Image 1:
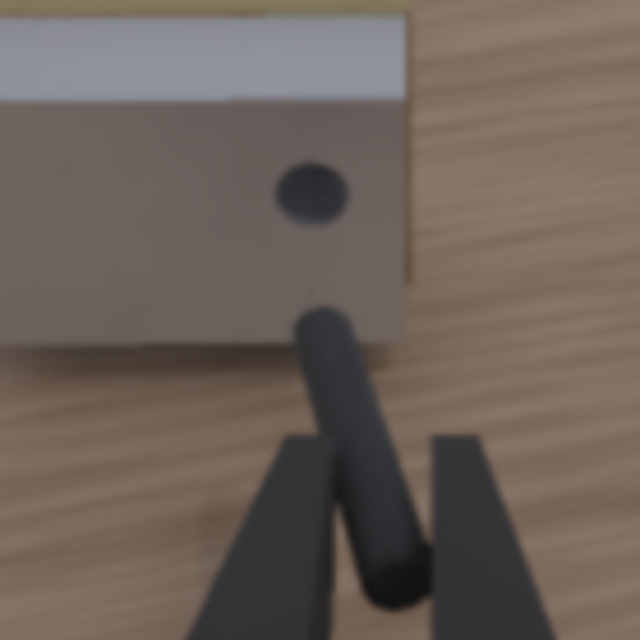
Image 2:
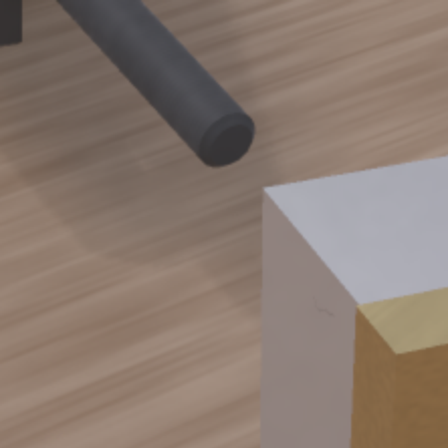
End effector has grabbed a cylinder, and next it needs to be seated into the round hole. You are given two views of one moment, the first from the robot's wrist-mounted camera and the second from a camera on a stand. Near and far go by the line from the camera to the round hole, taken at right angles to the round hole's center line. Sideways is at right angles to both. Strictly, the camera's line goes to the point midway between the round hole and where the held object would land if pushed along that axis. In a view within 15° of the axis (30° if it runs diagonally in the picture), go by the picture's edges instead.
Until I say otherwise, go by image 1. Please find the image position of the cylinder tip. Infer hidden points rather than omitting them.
[321, 331]
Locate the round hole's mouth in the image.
[312, 195]
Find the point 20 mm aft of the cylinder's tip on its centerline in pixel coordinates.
[351, 428]
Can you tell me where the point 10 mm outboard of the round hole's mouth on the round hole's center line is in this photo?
[308, 245]
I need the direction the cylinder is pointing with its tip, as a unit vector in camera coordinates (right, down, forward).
[-0.18, -0.45, 0.87]
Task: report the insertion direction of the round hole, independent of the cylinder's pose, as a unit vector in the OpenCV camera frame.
[-0.01, -0.61, 0.79]
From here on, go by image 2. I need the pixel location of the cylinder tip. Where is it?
[231, 145]
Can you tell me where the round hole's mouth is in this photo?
[372, 289]
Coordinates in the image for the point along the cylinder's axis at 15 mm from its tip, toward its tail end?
[146, 52]
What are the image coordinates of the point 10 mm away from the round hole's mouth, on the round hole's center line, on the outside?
[323, 231]
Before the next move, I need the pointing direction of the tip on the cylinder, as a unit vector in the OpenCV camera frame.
[0.60, 0.66, -0.44]
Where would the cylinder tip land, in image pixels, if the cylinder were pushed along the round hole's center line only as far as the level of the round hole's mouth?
[351, 289]
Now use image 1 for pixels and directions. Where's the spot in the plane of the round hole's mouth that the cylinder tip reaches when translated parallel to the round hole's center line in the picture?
[329, 192]
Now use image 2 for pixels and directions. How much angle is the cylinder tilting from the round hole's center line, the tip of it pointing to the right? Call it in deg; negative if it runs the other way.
2
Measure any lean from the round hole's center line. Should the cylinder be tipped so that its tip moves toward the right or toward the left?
Its tip should move toward the left.
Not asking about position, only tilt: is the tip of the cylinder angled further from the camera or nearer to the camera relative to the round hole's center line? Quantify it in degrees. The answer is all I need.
14° further
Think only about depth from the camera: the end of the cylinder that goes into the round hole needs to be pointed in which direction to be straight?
Toward the camera
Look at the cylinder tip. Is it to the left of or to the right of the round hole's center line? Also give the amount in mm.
1 mm left
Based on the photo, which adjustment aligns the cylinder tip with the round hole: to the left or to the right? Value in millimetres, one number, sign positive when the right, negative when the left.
1
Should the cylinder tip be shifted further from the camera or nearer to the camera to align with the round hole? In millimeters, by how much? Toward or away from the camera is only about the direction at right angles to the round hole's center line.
1 mm further
